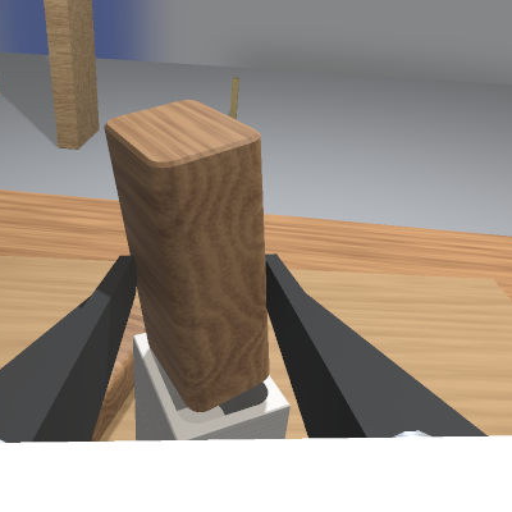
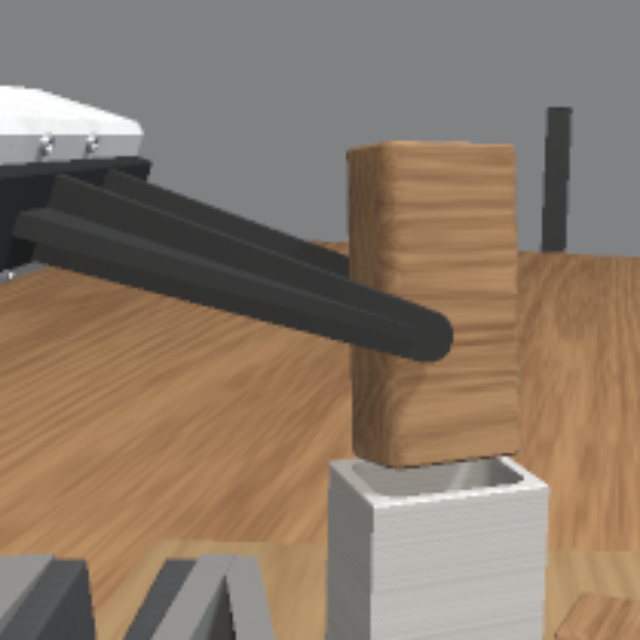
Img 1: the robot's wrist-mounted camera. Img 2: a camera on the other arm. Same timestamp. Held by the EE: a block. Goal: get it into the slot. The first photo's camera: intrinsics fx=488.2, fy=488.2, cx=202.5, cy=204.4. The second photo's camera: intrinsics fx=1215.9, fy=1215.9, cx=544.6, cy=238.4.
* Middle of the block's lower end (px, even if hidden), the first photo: (206, 356)
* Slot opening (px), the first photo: (205, 367)
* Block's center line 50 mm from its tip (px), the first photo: (188, 214)
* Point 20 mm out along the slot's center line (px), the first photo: (208, 315)
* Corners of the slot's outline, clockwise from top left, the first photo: (144, 338), (221, 320), (275, 399), (184, 428)
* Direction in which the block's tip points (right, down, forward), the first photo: [0.09, 0.87, 0.49]
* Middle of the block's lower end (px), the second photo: (437, 454)
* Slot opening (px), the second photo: (437, 472)
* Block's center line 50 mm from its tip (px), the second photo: (432, 245)
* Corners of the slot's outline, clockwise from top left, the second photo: (345, 463), (484, 448), (531, 482), (382, 499)
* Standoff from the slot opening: 4.3 mm
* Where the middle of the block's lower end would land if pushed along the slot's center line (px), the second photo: (436, 472)
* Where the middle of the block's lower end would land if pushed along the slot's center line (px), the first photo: (205, 367)
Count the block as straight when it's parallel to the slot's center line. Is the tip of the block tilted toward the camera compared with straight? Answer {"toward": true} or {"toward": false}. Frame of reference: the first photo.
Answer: {"toward": false}
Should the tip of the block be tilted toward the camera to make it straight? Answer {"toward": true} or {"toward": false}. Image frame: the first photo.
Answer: {"toward": true}
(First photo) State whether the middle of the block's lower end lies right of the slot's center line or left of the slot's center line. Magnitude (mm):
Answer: 0.0 mm
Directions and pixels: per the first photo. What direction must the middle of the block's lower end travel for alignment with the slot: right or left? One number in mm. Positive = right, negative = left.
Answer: 0.0
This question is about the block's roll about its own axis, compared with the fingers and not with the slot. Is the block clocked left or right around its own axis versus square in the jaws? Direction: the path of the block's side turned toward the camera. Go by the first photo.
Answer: Right
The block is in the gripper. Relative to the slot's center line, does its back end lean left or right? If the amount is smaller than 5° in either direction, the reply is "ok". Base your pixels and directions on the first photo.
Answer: Left
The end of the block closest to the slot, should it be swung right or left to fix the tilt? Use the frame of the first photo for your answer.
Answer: It should be swung left.
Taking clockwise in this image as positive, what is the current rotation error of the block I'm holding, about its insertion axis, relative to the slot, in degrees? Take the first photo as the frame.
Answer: -6°
